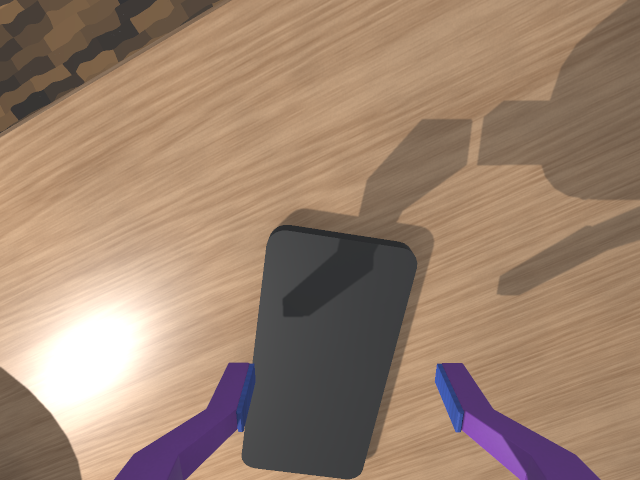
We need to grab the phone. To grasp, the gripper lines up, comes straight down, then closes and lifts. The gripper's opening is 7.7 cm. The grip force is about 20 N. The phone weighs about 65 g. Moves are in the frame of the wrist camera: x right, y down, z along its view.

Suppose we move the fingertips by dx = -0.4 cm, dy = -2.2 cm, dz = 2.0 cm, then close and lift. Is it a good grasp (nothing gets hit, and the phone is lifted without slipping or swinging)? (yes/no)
yes

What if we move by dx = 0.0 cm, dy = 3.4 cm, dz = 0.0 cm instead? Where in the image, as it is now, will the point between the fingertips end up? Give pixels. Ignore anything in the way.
(345, 451)
